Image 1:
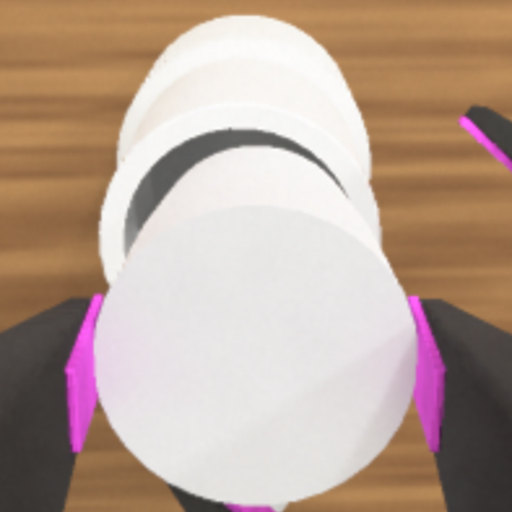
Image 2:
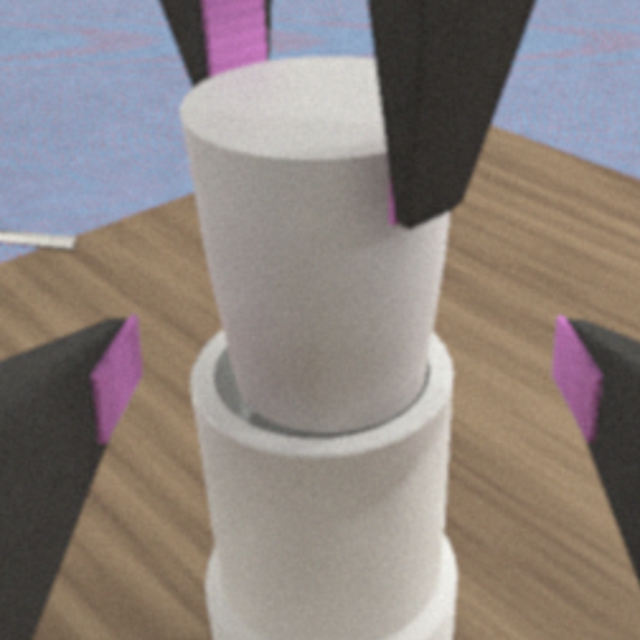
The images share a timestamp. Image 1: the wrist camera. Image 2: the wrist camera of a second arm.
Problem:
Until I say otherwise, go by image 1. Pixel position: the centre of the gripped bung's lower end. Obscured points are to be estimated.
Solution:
(256, 246)

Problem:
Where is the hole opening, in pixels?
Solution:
(240, 244)

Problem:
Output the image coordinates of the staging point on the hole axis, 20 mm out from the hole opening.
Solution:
(238, 290)

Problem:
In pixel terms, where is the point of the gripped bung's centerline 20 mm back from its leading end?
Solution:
(256, 292)

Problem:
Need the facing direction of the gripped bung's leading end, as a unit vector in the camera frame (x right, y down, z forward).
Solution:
[-0.03, -0.37, 0.93]

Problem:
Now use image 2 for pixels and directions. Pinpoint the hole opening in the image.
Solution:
(322, 367)

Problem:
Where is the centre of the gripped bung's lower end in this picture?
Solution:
(331, 370)

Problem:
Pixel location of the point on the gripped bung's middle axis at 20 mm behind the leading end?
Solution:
(326, 258)

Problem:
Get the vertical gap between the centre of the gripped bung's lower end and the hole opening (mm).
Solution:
0.8

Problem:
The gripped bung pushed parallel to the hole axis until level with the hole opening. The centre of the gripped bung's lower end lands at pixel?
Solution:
(331, 374)

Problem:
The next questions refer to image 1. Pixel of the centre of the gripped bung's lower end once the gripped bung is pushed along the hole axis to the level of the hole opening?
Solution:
(256, 244)

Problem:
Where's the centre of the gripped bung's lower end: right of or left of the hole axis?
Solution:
Right

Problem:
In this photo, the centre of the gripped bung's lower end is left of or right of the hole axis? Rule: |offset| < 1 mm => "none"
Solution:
Right
